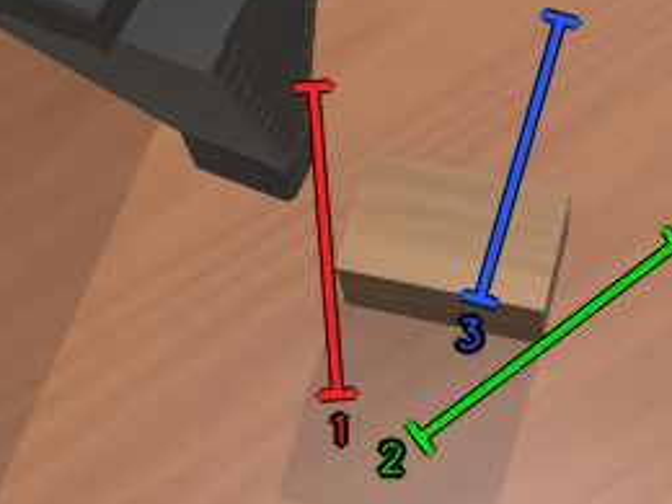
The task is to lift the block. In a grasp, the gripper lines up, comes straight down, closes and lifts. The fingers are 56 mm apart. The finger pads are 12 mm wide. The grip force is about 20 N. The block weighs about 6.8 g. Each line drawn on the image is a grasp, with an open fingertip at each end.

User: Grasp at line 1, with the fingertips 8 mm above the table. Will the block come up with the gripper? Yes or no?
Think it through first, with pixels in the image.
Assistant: Open fingertips: (313, 86) and (337, 394)
Way in: clear.
The fingers overlap it by 8 mm from their tips.
They only catch its edge, so the first finger pushes it aside.
Answer: No
